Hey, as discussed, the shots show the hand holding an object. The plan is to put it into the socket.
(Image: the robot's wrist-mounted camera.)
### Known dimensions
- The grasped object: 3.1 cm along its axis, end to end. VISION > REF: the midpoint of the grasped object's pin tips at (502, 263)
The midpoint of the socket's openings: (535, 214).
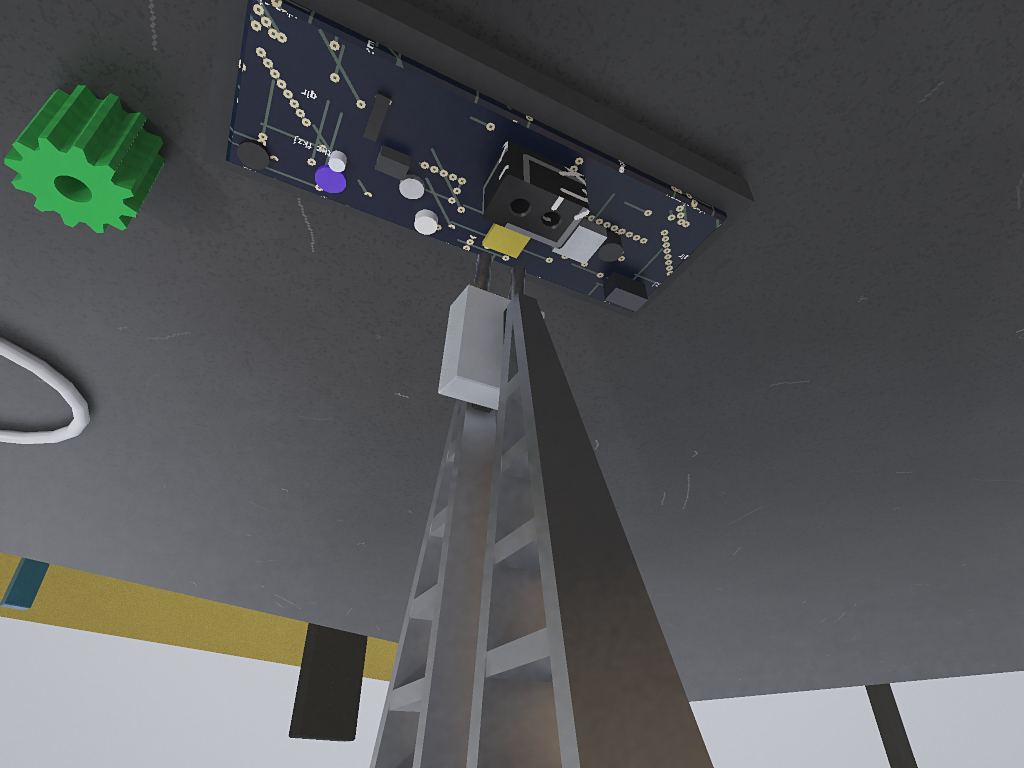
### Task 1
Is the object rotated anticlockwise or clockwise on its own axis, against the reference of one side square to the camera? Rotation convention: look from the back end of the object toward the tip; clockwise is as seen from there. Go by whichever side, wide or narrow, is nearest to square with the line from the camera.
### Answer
Clockwise
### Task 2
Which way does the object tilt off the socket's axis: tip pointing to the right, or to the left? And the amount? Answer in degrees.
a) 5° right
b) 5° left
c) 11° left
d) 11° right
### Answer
a
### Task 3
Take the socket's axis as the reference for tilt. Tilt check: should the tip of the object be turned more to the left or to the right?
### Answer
left
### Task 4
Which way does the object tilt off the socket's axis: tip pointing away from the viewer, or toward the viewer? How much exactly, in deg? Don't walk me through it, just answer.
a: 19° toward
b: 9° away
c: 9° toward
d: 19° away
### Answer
c
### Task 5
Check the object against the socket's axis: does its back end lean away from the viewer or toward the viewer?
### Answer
Away
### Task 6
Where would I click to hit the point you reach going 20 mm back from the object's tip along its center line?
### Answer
(493, 346)
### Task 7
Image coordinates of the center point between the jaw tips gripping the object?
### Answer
(498, 330)
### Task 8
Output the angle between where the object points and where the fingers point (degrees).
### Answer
10°
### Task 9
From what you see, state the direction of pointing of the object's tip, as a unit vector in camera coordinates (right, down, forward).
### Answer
[0.08, -0.90, 0.43]
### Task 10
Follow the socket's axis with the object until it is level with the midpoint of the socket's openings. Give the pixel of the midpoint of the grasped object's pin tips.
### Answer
(502, 216)
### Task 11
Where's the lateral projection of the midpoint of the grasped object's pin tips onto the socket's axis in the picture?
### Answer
(537, 261)
